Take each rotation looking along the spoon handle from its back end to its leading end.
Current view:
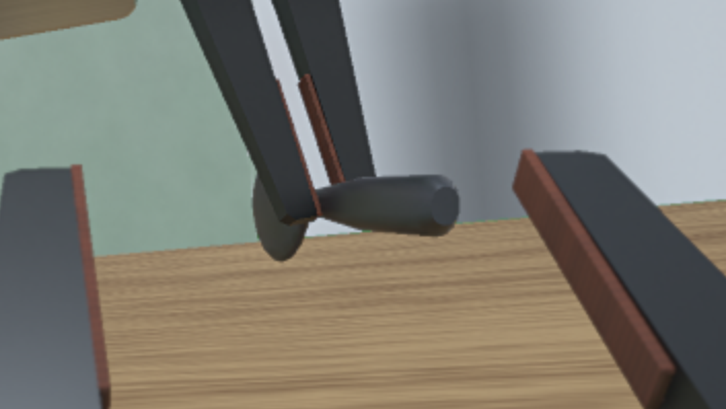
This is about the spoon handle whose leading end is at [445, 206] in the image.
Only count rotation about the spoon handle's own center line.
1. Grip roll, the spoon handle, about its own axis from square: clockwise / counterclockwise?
counterclockwise

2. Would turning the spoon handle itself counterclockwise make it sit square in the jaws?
no
